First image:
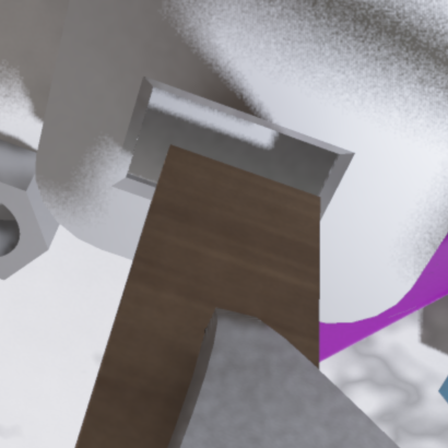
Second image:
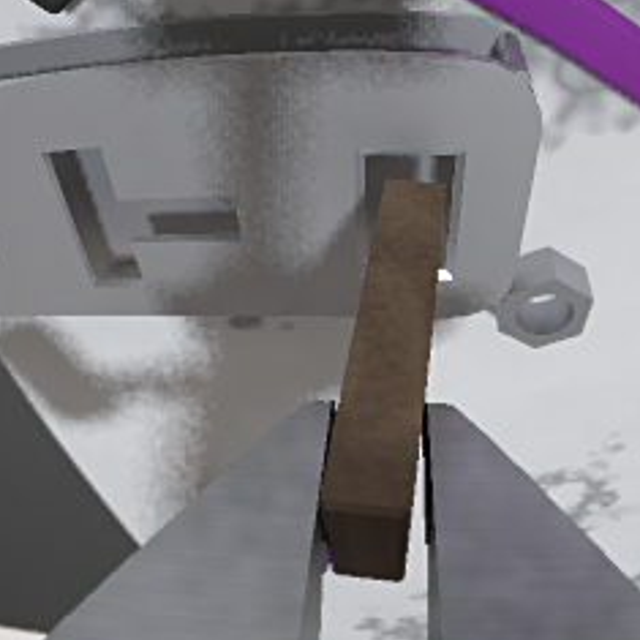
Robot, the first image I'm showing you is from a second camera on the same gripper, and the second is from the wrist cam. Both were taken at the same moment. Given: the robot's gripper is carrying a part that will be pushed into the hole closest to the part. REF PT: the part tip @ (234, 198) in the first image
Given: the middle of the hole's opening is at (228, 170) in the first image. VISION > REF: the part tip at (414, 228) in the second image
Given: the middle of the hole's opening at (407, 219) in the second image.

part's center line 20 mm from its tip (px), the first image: (223, 262)
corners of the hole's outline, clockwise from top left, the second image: (364, 157), (456, 159), (445, 273), (366, 271)
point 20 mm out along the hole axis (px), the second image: (408, 281)
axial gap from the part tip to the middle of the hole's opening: 5.7 mm
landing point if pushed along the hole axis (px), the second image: (413, 211)
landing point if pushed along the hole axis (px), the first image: (238, 179)
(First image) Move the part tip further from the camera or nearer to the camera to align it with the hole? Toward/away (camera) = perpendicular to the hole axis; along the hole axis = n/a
nearer
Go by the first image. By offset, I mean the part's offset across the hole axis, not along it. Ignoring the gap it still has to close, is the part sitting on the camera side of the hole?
No
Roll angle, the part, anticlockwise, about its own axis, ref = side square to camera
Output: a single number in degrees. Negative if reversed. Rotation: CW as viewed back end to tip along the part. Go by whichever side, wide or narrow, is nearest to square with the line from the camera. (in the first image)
-11
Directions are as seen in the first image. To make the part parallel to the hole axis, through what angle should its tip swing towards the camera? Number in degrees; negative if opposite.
6
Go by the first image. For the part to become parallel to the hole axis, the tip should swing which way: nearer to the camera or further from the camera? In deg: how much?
nearer, 6 degrees
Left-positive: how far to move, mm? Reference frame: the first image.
2.0 mm
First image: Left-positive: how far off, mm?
-2.0 mm
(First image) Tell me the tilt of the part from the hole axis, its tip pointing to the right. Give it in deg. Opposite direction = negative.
-1
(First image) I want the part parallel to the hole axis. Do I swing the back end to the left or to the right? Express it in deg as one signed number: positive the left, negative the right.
1
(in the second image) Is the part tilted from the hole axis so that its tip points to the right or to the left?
right
